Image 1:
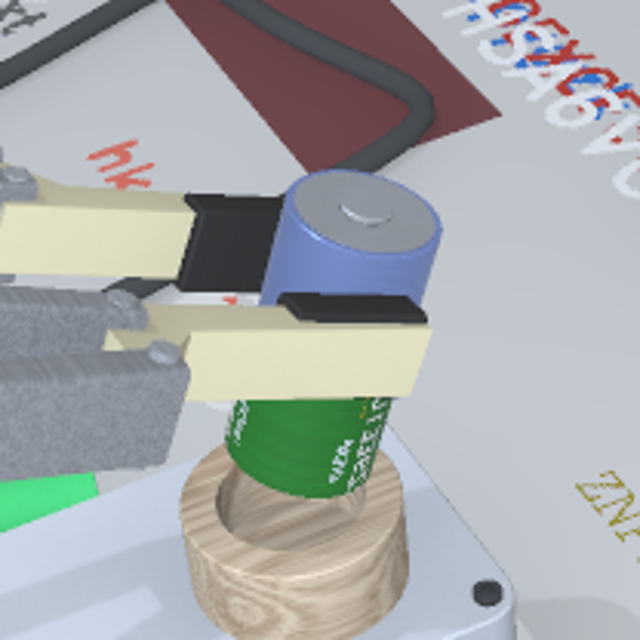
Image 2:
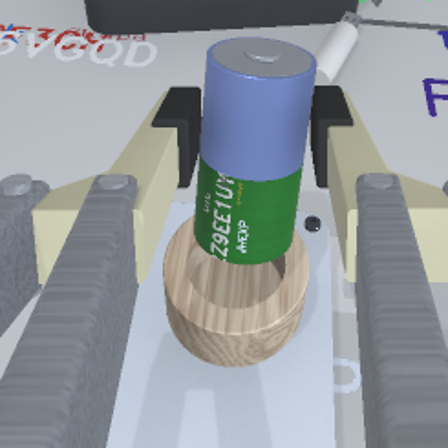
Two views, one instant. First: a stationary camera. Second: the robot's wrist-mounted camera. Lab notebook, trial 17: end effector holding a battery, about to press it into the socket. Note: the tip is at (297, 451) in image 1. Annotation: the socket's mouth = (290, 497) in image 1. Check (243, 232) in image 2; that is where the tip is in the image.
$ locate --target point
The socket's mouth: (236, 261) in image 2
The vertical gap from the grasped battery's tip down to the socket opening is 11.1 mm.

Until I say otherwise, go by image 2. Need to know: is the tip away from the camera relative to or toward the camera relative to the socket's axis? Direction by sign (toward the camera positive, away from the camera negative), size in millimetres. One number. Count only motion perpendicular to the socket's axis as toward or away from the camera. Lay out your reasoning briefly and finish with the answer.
Image 2: tip at (243, 232), socket at (236, 261)
Image 1: tip at (297, 451), socket at (290, 497)
Let g be the gap along the axis, d the offset away from image 2's camera, and s the offset to the right in image 2
s ≈ 1.5 mm
In image 2 it looks 7.4 mm out along the axis: 0.52 g + 0.85 d - 0.01 s = 7.4
In image 1 it looks 2.3 mm across the axis (right is positive): 0.92 d + 0.39 s = 2.3
Solving: g = 11.2 mm, d = 1.9 mm
So: -1.9
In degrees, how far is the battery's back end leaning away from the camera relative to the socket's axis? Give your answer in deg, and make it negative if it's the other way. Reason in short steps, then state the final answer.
If it were straight, the battery would be seen about 34° from end-on
It's seen about 53° from end-on
Its back end leans 53 - 34 = 19° away from the camera, so its tip points toward the camera
So: 19
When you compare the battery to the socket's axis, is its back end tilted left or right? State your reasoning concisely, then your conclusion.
Tip at (243, 232)
50 mm back along its center line: (262, 55)
If it were straight, that would be at (250, 93)
The difference has a component of 11.4 px right
At about 4.5 px/mm, that's 11.4 / 4.5 = 2.5 mm
Its back end leans asin(2.5 / 50) = 3° that way, so its tip points left
So: right
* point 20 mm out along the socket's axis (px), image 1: (279, 413)
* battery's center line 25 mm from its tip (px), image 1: (330, 335)
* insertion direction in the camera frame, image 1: [0.15, 0.78, 0.61]
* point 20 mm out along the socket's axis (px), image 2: (238, 217)
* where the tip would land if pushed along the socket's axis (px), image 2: (242, 255)
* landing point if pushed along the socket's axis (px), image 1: (303, 497)
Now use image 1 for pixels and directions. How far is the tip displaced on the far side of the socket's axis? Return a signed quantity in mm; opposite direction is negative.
-0.6
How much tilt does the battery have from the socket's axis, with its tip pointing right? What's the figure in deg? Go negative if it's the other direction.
-18
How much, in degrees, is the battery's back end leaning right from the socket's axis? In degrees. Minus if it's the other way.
18
